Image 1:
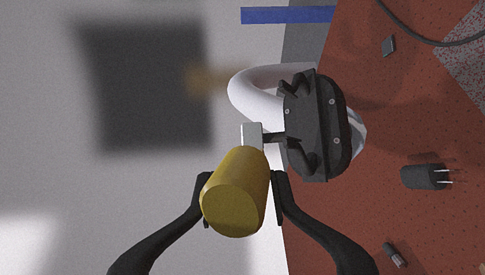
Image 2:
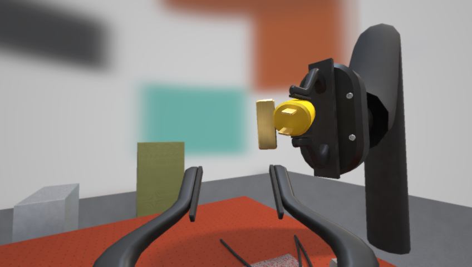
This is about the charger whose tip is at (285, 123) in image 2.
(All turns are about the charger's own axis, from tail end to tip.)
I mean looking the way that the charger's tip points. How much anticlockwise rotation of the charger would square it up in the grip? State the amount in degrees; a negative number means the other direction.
-15
